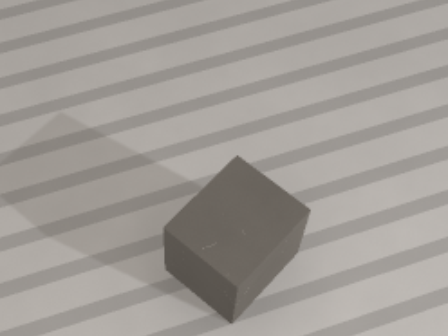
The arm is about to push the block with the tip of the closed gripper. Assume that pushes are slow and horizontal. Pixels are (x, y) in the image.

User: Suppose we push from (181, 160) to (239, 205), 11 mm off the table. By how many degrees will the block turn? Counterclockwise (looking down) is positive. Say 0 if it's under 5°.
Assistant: -21
